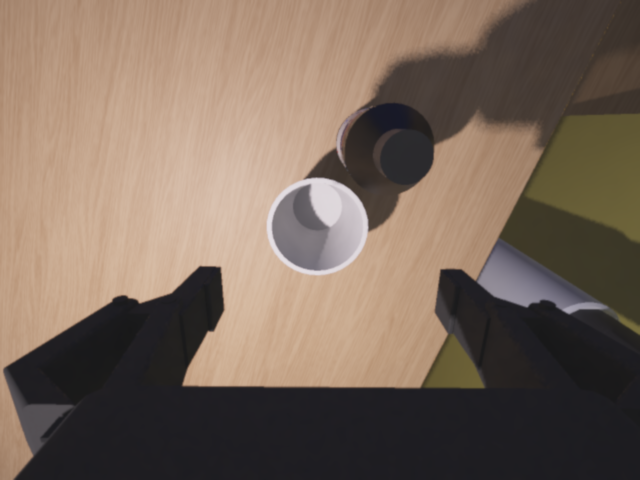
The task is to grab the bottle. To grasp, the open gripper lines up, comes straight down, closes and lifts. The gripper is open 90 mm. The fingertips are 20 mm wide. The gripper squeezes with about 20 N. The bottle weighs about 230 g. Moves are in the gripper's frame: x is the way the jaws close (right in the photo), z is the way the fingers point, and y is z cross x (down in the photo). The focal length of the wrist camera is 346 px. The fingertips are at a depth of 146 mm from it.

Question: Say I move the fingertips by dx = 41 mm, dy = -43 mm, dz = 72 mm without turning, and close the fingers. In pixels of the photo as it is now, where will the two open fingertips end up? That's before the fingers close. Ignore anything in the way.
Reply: (321, 166) and (475, 168)

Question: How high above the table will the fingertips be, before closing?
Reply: 131 mm

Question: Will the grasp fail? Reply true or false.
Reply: false

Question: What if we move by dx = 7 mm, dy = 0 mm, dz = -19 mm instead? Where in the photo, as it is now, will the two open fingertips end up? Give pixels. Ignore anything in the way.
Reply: (228, 310) and (471, 313)

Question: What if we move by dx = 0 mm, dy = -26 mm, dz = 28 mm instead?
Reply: (234, 211) and (424, 214)
